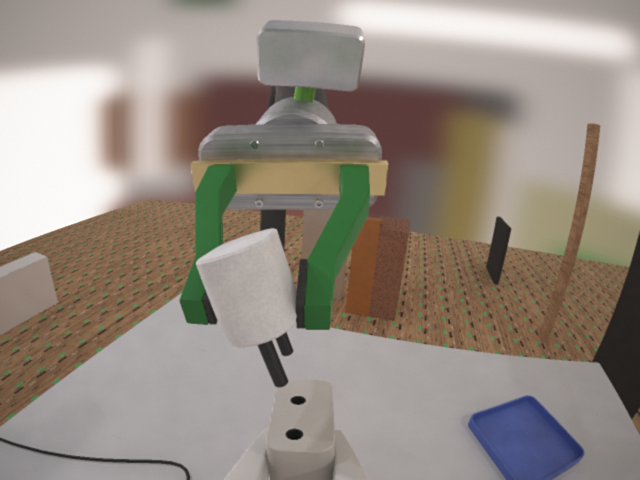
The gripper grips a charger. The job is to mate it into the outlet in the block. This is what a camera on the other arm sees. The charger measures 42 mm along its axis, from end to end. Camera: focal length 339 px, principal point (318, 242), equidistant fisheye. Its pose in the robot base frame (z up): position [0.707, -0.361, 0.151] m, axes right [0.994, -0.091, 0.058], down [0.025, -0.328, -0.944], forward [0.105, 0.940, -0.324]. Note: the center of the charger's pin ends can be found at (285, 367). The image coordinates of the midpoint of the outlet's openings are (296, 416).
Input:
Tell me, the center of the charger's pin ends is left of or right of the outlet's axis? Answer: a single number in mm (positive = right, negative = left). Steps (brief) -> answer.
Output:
Tip at (285, 367), outlet at (296, 416)
Gap along the axis ≈ 19.8 mm
Pushed straight in, it lands at (287, 415)
Its miss has a component of 9.4 px left
Scale that way ≈ 2.93 px/mm
Offset = 9.4 / 2.93 = 3.2 mm
Final answer: -3.2

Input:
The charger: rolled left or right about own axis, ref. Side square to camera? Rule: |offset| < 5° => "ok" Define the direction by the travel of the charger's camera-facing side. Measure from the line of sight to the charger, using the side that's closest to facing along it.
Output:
left

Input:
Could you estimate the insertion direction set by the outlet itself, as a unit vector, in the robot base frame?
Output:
[0.03, -0.16, -0.99]

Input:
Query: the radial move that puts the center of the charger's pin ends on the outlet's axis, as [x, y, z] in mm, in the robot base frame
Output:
[3.2, -0.6, 0.2]

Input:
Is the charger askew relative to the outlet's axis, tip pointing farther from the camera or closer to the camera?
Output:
closer

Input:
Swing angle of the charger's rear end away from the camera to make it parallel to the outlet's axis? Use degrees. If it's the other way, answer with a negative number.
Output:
-2

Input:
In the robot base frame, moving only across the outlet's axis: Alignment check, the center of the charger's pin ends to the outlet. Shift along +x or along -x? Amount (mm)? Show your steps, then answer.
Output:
Move right ≈ 3.2 mm, along [1.00, -0.01, 0.03]
Move farther from the camera ≈ -0.6 mm, along [0.01, 0.99, -0.16]
x: 3.2 × 1.0 + -0.6 × 0.01 = 3.2 mm
Final answer: 3.2 mm +x
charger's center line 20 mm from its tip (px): (263, 312)
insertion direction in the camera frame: [-0.01, 0.98, 0.18]
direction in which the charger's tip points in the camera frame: [0.29, 0.94, 0.16]
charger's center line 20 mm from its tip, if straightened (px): (283, 309)
